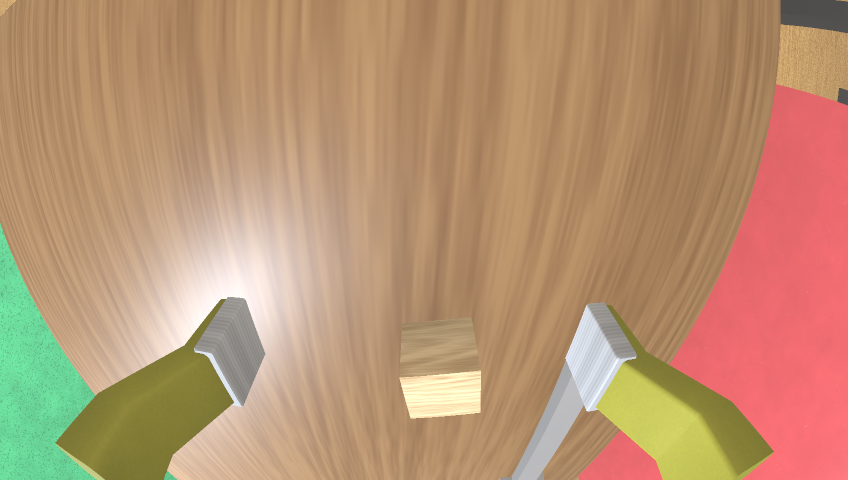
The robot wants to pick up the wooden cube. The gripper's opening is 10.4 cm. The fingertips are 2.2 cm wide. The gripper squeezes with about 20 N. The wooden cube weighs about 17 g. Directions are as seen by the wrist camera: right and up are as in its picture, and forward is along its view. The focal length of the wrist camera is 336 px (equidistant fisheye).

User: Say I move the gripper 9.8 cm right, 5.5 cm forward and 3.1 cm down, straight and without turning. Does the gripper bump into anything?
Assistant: Yes

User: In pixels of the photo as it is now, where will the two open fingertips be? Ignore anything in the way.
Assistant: [512, 361] and [672, 342]

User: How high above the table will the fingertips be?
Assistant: 0.5 cm
